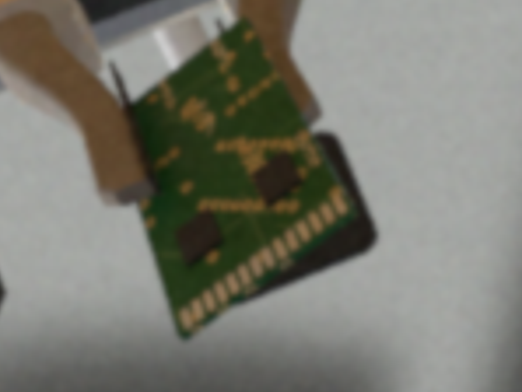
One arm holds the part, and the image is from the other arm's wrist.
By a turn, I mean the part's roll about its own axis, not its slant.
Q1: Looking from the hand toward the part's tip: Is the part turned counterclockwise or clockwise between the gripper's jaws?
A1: Clockwise

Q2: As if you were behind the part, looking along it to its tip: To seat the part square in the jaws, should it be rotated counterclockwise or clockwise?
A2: Counterclockwise
